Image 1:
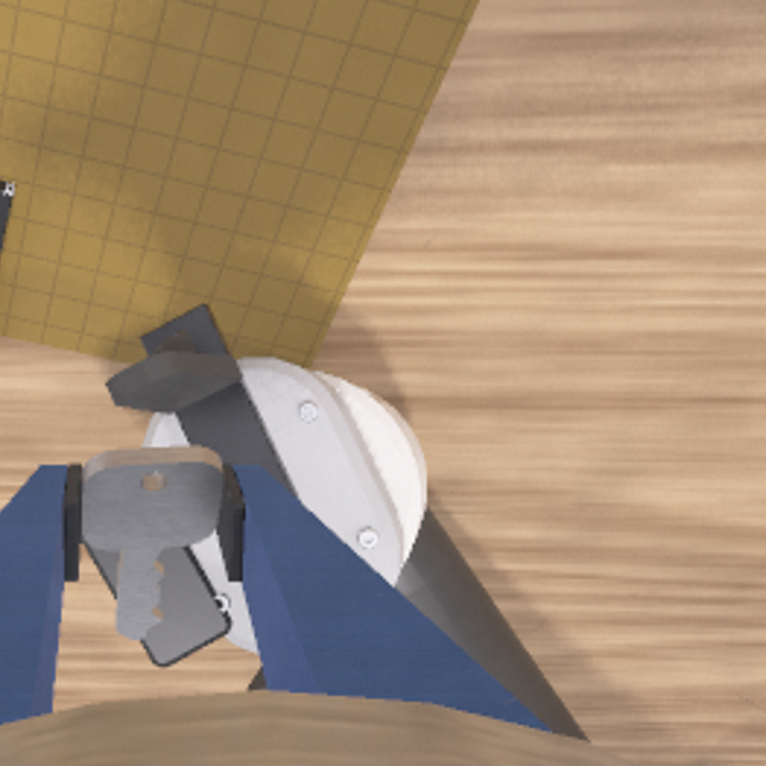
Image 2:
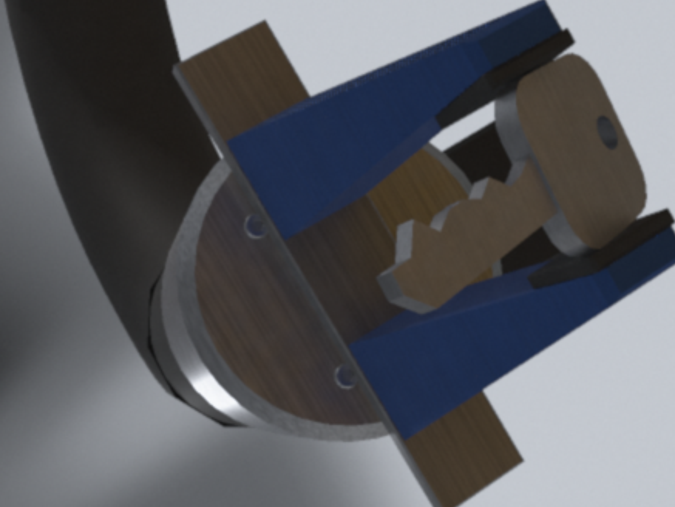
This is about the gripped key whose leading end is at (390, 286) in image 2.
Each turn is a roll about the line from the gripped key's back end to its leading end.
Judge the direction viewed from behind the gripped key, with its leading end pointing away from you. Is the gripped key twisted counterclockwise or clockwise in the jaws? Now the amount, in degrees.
counterclockwise, 5.4°
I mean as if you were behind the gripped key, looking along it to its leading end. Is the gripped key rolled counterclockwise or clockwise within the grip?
counterclockwise
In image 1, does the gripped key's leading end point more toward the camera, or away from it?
away
